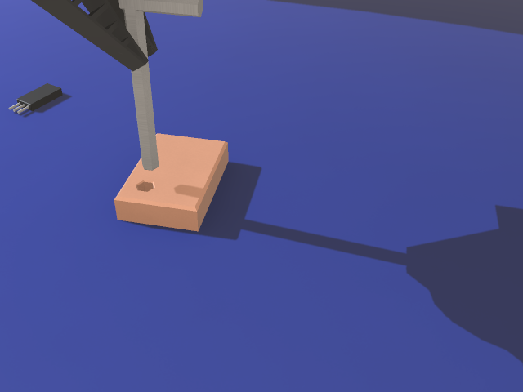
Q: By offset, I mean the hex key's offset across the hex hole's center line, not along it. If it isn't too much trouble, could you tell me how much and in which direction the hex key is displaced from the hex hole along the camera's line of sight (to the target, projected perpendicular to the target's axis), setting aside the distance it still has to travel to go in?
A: 1.6 mm away from the camera
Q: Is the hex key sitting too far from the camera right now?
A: Yes
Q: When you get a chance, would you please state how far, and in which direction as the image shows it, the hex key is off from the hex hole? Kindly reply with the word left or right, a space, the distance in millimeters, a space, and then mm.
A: right 3.2 mm
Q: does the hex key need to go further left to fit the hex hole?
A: yes
